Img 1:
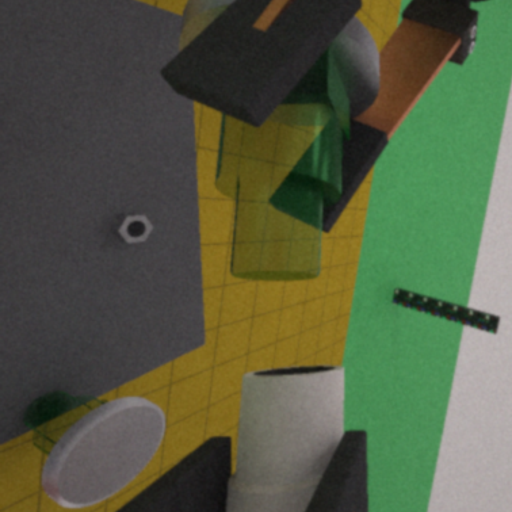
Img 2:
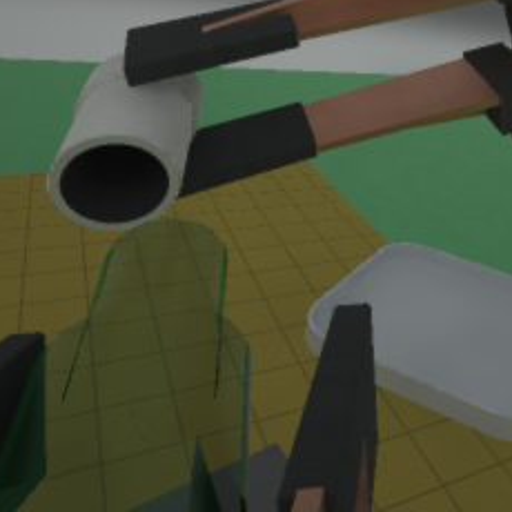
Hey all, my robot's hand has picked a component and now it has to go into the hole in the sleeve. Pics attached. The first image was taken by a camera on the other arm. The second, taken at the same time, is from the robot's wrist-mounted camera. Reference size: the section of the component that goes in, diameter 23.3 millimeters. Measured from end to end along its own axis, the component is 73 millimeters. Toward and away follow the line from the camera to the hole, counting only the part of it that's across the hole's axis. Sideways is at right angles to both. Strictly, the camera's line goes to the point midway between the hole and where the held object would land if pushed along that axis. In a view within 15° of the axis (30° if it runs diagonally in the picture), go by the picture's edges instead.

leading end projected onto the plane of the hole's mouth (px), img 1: (270, 377)
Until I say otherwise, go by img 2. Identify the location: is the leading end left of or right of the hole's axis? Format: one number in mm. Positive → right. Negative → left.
14.5
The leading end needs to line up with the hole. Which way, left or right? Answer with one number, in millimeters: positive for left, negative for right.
14.5
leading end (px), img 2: (168, 261)
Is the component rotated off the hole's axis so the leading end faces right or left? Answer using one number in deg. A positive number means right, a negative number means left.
0
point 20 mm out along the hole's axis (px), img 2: (93, 249)
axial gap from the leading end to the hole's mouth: 26.8 mm
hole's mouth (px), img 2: (115, 184)
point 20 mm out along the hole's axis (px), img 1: (298, 303)
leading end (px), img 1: (276, 276)
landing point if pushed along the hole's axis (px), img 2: (185, 174)
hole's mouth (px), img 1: (295, 370)
